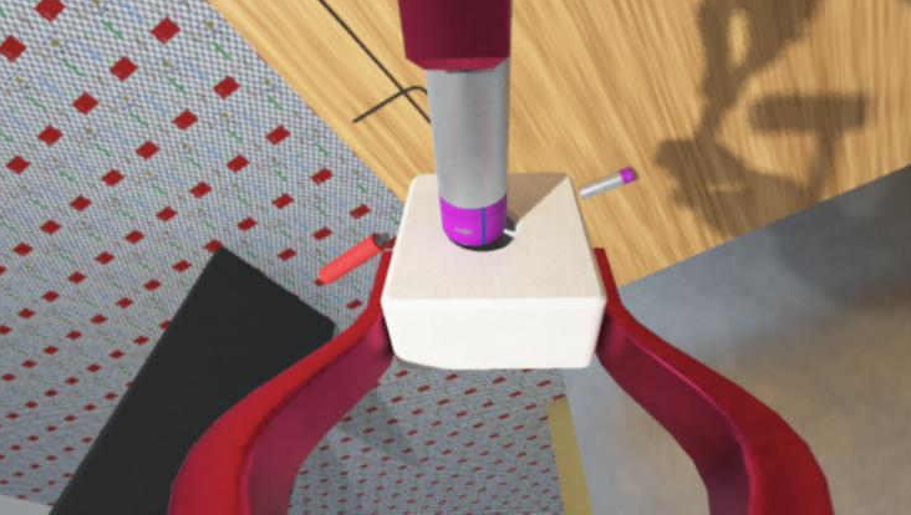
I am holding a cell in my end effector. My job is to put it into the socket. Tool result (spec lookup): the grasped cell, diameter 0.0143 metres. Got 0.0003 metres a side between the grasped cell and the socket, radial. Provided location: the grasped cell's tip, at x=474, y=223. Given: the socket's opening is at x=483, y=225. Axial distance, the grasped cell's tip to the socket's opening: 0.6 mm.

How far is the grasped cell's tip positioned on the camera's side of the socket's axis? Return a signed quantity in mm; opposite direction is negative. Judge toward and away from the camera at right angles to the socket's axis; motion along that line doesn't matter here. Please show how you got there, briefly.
Tip at x=474, y=223, socket at x=483, y=225
Gap along the axis ≈ 0.6 mm
Pushed straight in, it lands at x=474, y=225
Its miss has a component of 0.5 px further from the camera
Scale that way ≈ 2.83 px/mm
Offset = 0.5 / 2.83 = 0.2 mm
=> -0.2

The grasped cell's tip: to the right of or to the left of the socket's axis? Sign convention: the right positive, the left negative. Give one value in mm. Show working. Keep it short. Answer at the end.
Tip at x=474, y=223, socket at x=483, y=225
Gap along the axis ≈ 0.6 mm
Pushed straight in, it lands at x=474, y=225
Its miss has a component of 8.9 px to the left
Scale that way ≈ 4.48 px/mm
Offset = 8.9 / 4.48 = 2.0 mm
=> -2.0

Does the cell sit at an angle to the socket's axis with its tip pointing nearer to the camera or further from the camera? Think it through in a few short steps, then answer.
If it were straight, the cell would be seen about 51° from end-on
It's seen about 47° from end-on
Its rear end leans 51 - 47 = 4° nearer to the camera, so its tip points further from the camera
=> further
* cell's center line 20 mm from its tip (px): x=471, y=146
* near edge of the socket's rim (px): x=484, y=248
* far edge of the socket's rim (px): x=482, y=206
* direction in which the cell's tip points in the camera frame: [0.01, 0.75, 0.67]
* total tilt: 4°
